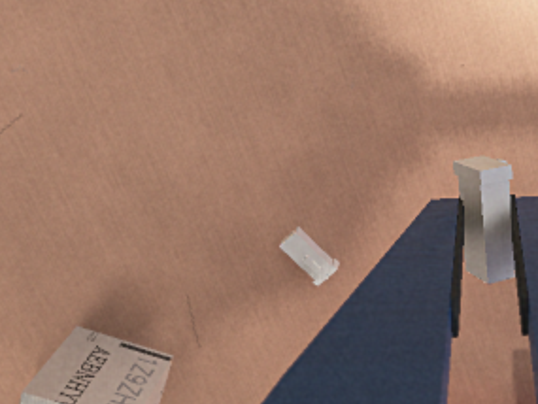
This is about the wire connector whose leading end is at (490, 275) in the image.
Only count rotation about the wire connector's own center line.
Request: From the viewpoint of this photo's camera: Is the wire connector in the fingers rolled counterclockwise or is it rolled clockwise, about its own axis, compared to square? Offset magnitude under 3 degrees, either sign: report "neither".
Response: counterclockwise
